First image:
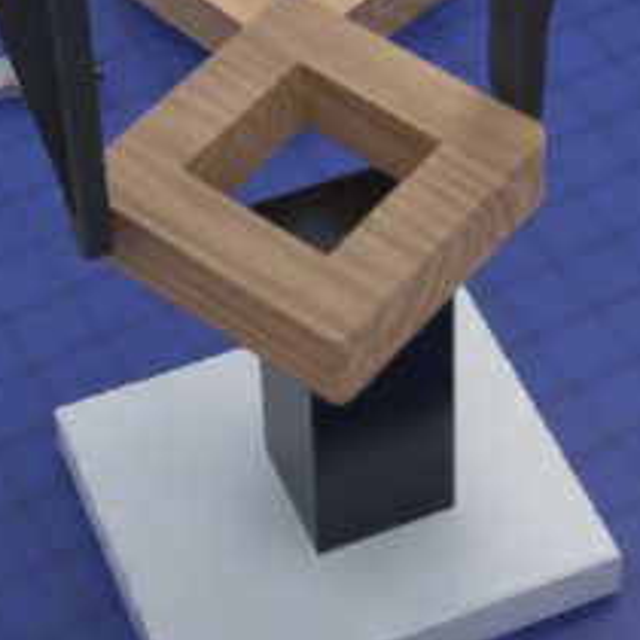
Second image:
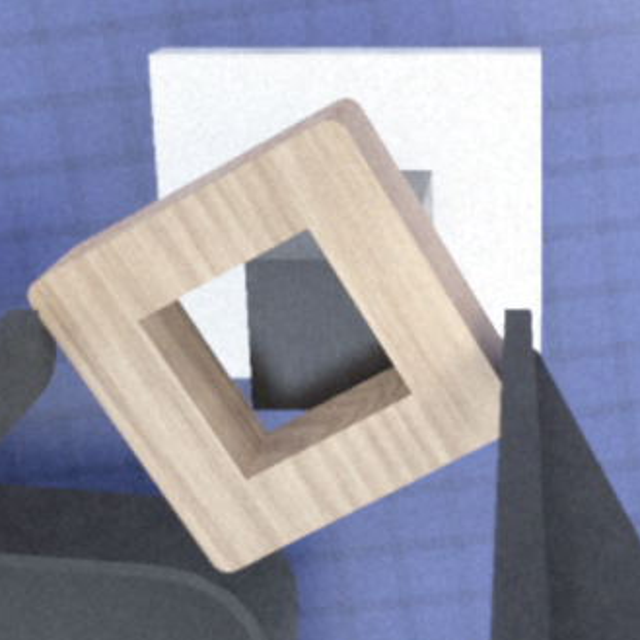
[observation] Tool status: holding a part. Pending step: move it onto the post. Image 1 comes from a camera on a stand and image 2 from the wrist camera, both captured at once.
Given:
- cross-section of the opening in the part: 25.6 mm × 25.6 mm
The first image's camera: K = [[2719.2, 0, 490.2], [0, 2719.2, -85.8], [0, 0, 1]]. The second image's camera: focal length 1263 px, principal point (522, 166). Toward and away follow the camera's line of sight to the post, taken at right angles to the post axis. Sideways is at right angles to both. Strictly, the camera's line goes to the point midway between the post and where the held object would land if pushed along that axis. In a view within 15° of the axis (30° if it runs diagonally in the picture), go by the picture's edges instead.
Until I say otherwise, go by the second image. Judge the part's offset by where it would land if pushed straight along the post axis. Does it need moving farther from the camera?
Yes.

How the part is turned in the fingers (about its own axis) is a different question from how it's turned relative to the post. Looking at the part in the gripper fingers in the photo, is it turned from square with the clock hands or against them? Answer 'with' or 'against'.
against

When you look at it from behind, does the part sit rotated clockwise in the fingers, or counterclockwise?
counterclockwise

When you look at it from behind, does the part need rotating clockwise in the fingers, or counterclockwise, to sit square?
clockwise

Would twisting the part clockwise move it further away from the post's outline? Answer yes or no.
No

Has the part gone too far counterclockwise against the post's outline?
Yes

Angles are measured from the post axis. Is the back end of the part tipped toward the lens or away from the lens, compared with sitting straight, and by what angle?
Away from the lens, 3°

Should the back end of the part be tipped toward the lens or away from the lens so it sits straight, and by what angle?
Toward the lens, 3°

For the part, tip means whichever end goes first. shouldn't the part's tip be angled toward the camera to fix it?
no

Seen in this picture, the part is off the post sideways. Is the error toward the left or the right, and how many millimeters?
Toward the left, 5 mm

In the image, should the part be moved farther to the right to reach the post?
Yes
